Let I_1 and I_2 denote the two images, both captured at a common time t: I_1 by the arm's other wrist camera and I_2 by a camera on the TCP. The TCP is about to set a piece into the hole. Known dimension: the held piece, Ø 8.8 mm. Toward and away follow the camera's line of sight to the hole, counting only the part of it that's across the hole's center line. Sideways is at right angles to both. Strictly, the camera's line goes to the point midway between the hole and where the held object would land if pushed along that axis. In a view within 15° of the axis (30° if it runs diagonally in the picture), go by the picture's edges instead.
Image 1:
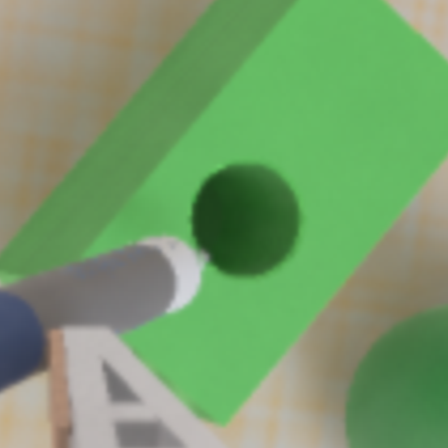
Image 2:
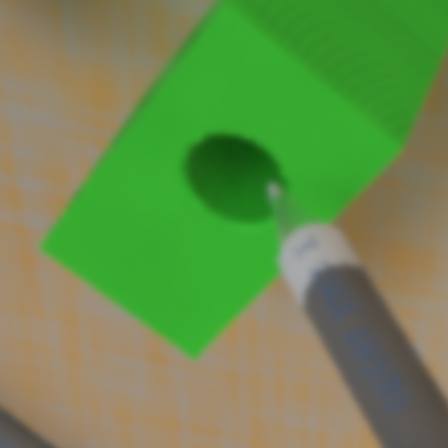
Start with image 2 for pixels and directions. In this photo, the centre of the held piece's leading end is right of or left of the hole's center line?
right
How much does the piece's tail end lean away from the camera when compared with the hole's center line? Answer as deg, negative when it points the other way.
-23
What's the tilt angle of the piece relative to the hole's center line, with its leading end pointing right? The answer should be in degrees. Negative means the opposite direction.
-26
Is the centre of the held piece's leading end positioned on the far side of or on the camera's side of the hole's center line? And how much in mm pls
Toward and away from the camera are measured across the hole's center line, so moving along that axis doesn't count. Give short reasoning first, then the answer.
Image 2: leading end at x=272, y=185, hole at x=234, y=182
Image 1: leading end at x=204, y=257, hole at x=247, y=219
Let g be the gap along the axis, d the offset away from image 2's camera, and s the offset to the right in image 2
s ≈ 4.5 mm
In image 2 it looks -2.1 mm out along the axis: 0.64 g + 0.77 d - 0.01 s = -2.1
In image 1 it looks 4.8 mm across the axis (down is positive): -0.88 d - 0.48 s = 4.8
Solving: g = 6.3 mm, d = -7.9 mm
Answer: camera's side, 7.9 mm
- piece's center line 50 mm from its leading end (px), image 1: x=77, y=307
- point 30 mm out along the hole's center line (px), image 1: x=344, y=223
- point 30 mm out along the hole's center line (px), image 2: x=158, y=317
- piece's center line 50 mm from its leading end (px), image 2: x=398, y=396
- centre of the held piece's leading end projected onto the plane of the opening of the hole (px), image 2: x=286, y=159
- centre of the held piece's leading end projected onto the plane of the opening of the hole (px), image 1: x=187, y=255
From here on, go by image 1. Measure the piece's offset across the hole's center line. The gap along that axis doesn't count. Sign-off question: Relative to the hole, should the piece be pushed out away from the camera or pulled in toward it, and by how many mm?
Out away from the camera, 7.7 mm
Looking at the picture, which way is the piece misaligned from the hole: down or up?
Down
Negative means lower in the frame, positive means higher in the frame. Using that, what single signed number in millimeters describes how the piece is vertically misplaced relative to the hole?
-5.1 mm
